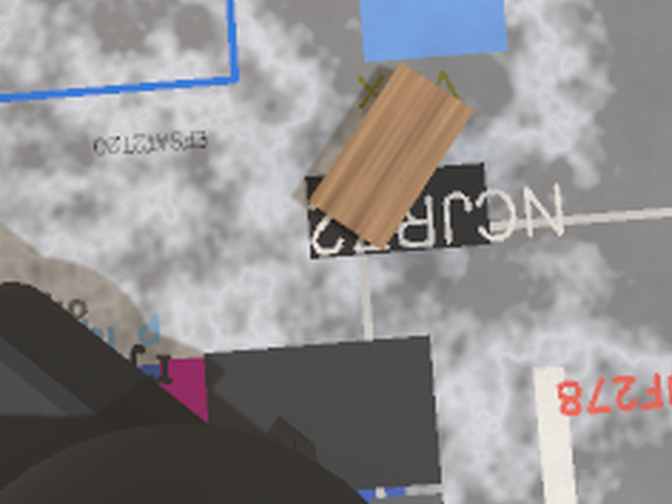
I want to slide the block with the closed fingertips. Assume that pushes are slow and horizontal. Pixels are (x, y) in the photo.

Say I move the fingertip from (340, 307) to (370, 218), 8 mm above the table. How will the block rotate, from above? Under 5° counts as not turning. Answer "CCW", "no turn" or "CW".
no turn
